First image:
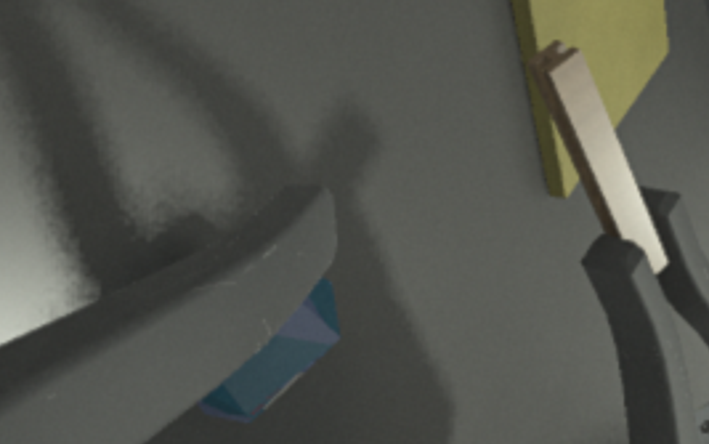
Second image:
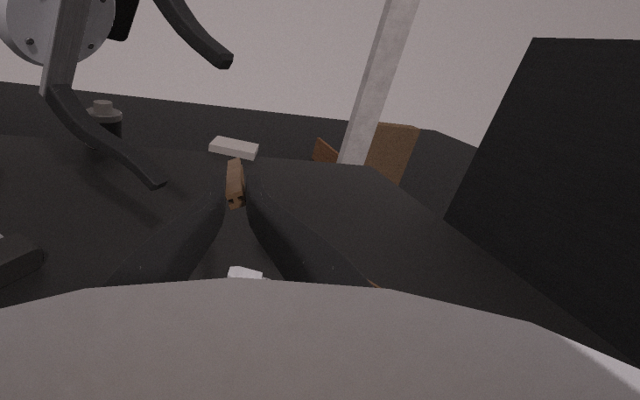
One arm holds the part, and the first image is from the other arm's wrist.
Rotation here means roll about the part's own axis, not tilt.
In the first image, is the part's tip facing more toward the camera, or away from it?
toward

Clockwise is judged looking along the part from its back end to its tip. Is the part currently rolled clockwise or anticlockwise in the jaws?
anticlockwise
